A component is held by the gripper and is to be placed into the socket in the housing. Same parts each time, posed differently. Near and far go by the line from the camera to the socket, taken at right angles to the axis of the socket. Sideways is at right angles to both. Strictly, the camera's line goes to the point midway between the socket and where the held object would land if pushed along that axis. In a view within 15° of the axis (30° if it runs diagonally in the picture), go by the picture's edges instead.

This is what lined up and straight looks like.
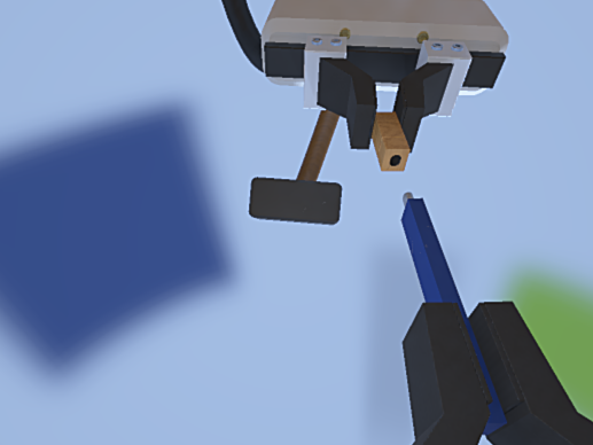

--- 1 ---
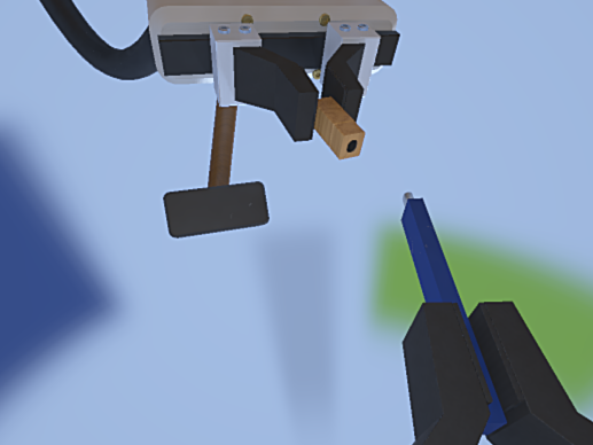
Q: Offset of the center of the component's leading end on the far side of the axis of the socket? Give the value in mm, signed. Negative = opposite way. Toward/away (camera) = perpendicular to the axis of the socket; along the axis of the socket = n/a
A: 9
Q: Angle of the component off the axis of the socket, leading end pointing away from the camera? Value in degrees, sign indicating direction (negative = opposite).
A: 15.9
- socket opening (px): [352, 146]
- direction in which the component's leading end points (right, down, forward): [-0.02, -0.75, 0.66]

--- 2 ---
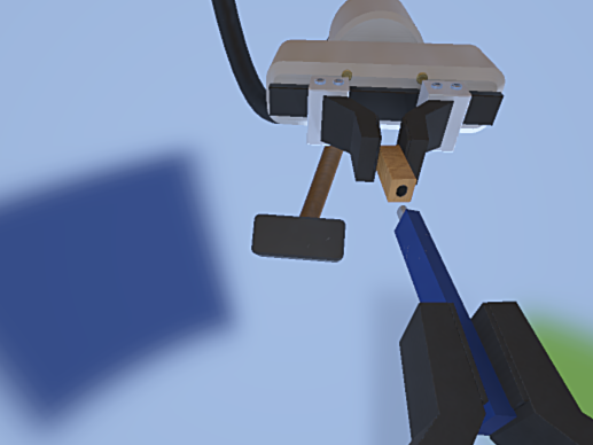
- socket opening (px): [401, 191]
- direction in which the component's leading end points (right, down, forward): [-0.03, -0.67, 0.74]

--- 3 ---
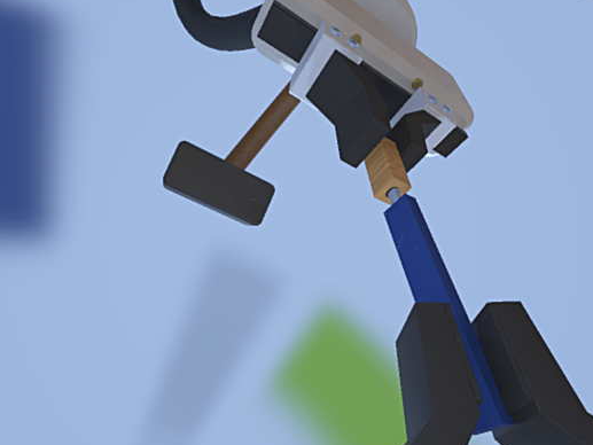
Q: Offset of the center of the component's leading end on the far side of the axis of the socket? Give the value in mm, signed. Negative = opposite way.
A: -4
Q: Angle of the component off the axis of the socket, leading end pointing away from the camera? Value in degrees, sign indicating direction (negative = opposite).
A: -3.2
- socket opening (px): [392, 192]
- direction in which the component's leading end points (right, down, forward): [-0.10, -0.78, 0.62]

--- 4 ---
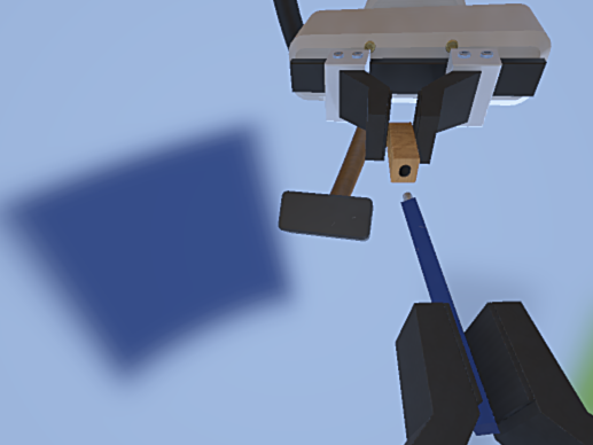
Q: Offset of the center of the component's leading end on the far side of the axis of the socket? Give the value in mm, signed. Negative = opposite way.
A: 2
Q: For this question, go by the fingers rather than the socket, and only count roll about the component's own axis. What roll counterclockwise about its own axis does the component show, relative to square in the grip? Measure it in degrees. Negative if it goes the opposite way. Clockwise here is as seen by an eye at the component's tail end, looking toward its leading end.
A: 28.3
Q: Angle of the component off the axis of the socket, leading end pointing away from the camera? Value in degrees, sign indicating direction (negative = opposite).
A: -5.2
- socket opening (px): [404, 171]
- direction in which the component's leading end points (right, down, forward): [-0.02, -0.75, 0.66]
